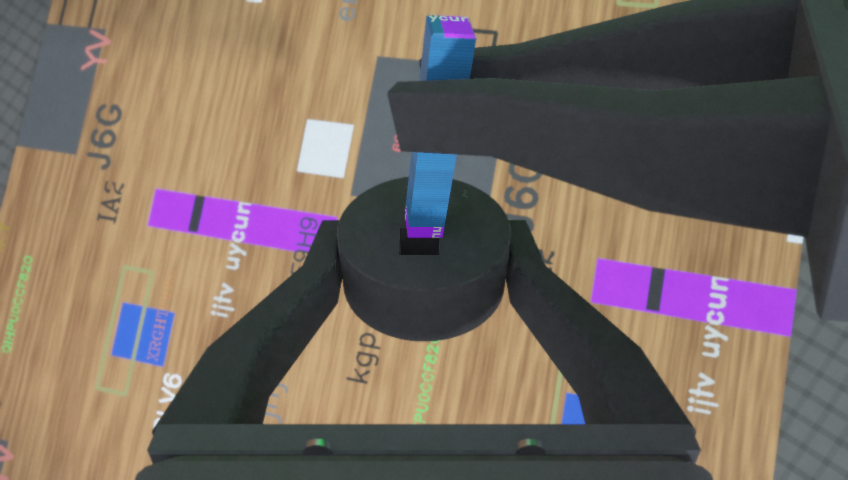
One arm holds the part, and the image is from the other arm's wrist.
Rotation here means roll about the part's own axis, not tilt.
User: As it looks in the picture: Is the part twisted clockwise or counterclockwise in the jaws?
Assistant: Counterclockwise

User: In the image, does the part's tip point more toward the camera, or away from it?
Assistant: Away
